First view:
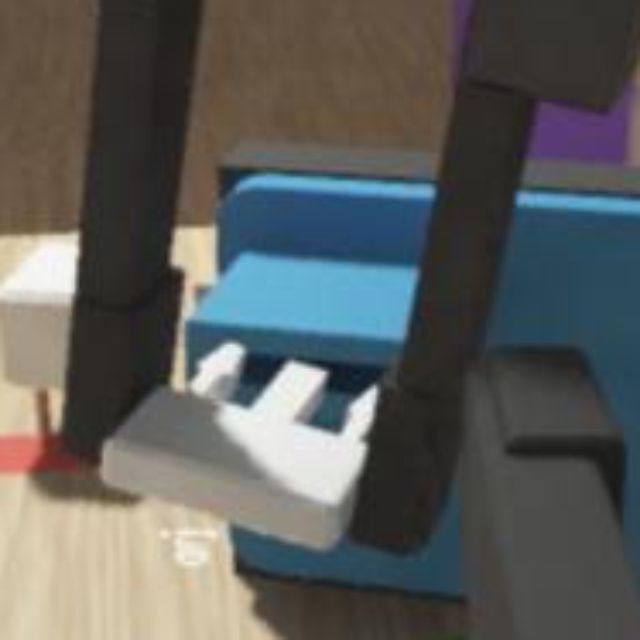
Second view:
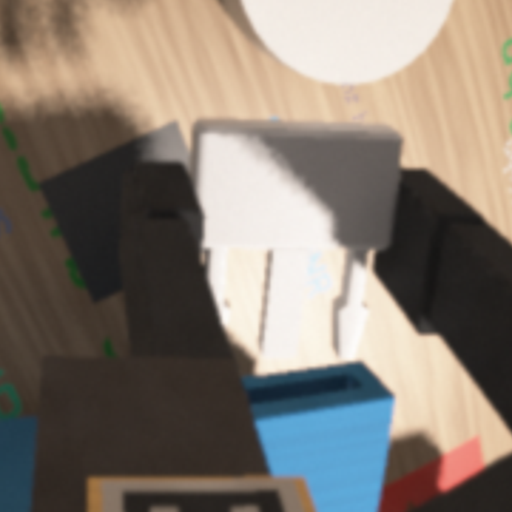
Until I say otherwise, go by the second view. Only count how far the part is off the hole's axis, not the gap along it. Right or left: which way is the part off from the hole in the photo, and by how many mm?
Left, 1.7 mm
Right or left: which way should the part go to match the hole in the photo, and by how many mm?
Right, 1.7 mm
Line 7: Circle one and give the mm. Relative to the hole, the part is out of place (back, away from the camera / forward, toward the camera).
Forward, toward the camera, 5.3 mm
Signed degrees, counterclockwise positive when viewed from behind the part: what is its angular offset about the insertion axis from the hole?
-10
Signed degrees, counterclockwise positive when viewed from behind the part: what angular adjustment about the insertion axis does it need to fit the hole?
+10
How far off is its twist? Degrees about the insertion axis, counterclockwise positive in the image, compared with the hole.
-10
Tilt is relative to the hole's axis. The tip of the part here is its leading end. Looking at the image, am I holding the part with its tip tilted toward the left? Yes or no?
Yes
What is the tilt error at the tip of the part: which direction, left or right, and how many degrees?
Left, 2°
